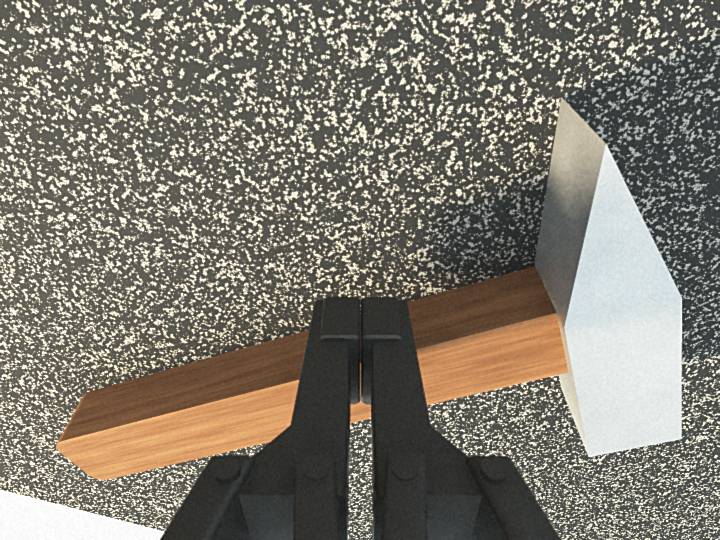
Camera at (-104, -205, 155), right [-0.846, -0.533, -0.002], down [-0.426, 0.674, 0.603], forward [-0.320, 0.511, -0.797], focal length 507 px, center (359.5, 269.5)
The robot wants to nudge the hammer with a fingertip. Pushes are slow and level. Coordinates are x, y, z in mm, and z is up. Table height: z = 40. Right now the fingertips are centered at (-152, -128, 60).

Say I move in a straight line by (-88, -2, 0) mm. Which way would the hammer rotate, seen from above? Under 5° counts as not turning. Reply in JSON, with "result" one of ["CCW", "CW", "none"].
{"result": "CCW"}

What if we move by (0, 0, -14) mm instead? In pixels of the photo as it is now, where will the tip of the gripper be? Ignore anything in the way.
(360, 295)

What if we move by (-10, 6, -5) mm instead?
(379, 344)
